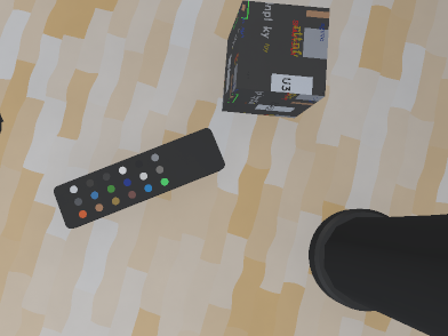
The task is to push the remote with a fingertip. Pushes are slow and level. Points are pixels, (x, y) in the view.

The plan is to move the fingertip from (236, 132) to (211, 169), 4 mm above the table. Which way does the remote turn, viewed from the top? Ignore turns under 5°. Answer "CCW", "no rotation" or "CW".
CW
